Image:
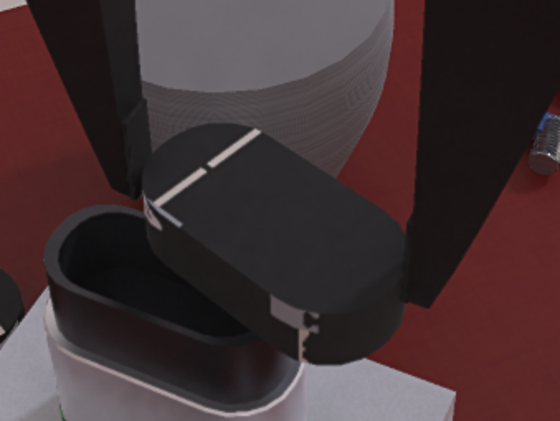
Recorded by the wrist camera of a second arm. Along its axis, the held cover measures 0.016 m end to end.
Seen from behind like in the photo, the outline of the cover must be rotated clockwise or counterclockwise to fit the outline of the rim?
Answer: counterclockwise
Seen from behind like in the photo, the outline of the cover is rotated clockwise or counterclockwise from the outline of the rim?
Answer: clockwise
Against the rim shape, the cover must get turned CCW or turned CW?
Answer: CCW
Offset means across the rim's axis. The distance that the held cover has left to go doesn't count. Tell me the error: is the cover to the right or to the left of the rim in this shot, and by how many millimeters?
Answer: To the right, 22 millimeters
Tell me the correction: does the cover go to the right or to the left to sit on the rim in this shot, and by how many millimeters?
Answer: To the left, 22 millimeters
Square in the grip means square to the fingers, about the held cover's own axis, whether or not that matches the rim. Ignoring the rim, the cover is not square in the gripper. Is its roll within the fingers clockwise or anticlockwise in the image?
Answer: Clockwise
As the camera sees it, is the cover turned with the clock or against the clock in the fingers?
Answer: with
